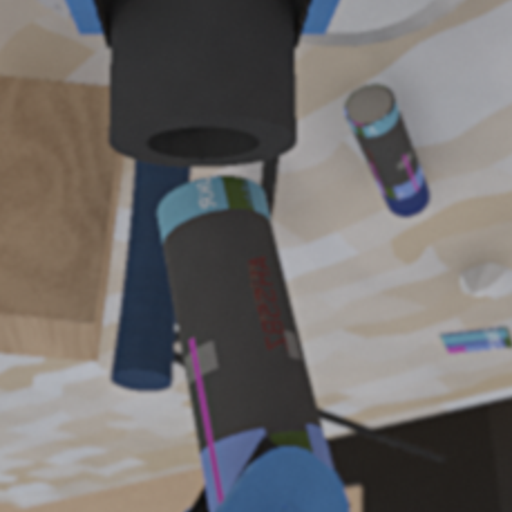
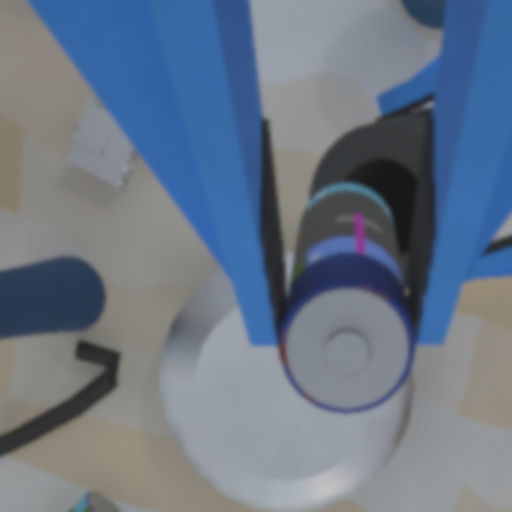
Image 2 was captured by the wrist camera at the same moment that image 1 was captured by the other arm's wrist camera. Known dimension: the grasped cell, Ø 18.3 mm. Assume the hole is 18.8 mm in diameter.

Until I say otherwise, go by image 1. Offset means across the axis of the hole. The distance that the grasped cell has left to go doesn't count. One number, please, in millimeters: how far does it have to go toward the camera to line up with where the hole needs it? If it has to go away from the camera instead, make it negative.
+5.0 mm

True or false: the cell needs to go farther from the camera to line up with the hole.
False

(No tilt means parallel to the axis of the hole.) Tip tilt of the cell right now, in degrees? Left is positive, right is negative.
+10°

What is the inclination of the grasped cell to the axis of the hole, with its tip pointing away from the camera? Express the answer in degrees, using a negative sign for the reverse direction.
18

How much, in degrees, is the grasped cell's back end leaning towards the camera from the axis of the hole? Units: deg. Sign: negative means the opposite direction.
18
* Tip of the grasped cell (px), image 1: (210, 203)
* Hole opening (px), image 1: (202, 143)
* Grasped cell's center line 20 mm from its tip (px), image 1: (233, 311)
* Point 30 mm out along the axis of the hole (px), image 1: (203, 327)
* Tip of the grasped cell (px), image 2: (345, 234)
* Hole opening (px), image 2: (381, 210)
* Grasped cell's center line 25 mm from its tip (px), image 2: (346, 269)
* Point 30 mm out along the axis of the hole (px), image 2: (326, 239)
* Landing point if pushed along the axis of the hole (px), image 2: (361, 226)
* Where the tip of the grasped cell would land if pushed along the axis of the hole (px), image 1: (210, 152)
